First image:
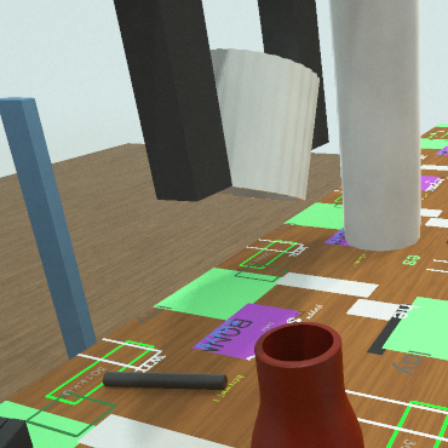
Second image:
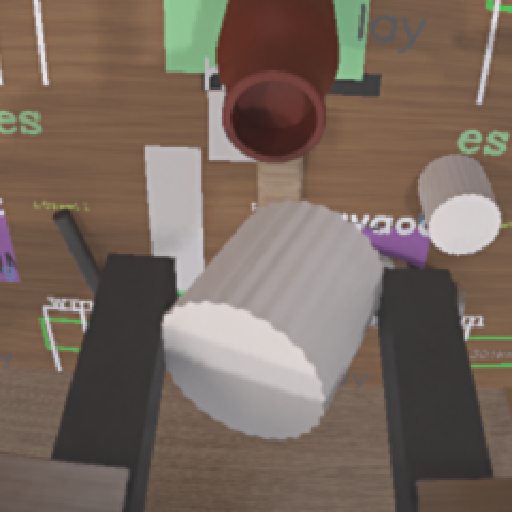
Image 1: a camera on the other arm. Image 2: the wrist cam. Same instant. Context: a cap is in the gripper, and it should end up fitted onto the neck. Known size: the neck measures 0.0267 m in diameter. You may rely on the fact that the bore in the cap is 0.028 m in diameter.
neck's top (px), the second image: (273, 119)
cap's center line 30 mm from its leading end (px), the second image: (243, 367)
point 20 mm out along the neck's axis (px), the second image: (271, 161)

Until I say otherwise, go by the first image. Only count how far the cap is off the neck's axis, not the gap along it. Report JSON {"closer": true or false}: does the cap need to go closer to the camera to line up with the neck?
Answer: {"closer": false}

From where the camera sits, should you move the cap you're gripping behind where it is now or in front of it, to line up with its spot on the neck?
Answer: Behind
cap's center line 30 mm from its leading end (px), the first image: (258, 78)
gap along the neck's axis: 49.1 mm
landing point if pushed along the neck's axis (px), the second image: (307, 143)
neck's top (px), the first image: (298, 342)

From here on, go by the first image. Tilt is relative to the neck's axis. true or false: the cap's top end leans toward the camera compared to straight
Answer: false

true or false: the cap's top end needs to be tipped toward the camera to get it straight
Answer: true

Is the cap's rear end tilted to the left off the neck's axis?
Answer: no

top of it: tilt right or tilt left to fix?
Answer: left
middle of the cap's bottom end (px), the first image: (244, 192)
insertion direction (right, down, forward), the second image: [0.00, -0.56, 0.83]
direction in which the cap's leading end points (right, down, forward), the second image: [0.39, -0.50, 0.77]
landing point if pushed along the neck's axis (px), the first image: (264, 353)
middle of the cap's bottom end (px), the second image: (310, 268)

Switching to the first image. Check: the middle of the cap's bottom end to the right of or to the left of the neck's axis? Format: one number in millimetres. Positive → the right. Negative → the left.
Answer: -10.4

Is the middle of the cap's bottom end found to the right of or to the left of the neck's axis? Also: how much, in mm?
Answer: left, 10.4 mm
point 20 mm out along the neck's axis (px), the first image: (292, 282)
